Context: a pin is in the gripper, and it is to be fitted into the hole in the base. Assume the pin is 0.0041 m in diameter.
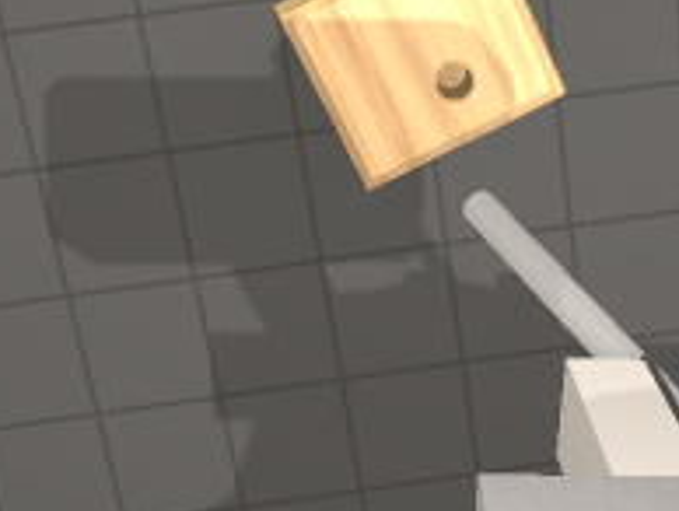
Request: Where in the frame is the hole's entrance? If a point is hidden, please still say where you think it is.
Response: (455, 82)
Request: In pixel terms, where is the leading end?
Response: (478, 206)
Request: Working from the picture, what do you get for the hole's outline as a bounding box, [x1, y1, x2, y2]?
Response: [437, 63, 473, 100]
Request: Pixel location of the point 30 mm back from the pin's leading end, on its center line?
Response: (616, 352)
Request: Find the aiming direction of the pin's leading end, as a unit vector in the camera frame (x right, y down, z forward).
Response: [-0.48, -0.60, 0.64]
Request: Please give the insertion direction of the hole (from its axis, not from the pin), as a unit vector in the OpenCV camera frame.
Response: [-0.07, -0.32, 0.95]
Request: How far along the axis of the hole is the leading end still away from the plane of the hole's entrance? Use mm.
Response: Hard to tell from nearly end-on: probably 8 to 25 mm. A look from the side would settle it.
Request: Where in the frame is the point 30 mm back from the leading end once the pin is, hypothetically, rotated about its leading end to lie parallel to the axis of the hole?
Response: (497, 262)
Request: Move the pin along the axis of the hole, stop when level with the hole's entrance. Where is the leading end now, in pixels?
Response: (470, 182)
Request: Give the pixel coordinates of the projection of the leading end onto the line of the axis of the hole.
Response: (461, 94)
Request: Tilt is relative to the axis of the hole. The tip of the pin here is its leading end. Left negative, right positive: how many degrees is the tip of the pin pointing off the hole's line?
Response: -25°
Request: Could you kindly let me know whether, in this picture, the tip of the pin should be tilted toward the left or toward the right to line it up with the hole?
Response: The tip should be tilted toward the right.
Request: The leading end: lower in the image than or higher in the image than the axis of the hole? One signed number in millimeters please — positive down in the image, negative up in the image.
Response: 13.0
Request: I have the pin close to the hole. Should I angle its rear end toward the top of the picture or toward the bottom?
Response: Top
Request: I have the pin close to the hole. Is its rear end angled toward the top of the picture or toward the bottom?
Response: Bottom
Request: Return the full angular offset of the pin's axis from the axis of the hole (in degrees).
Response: 34°
